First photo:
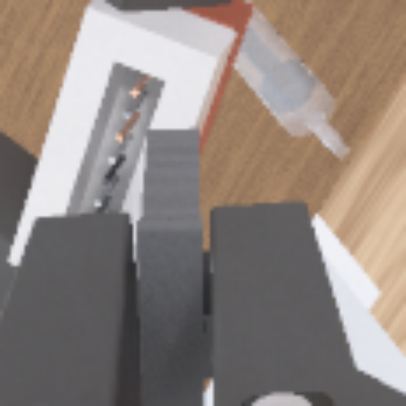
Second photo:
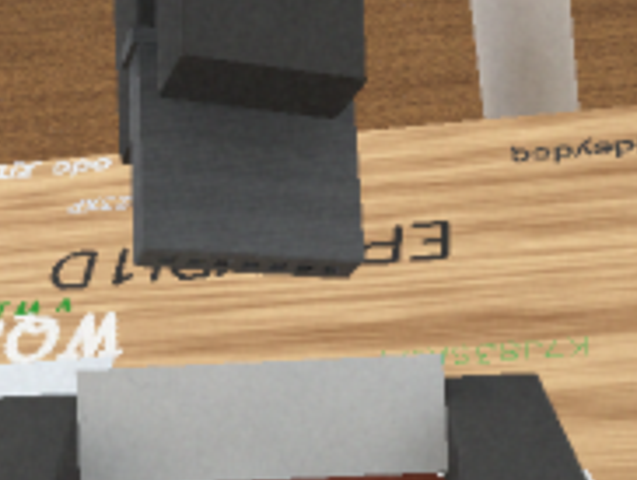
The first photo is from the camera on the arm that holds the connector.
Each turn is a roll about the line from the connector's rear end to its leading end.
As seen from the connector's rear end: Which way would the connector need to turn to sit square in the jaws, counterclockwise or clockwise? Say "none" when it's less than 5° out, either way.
none

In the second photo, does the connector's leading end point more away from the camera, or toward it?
Toward

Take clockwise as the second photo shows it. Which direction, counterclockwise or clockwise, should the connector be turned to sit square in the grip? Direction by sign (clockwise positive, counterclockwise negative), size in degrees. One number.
3
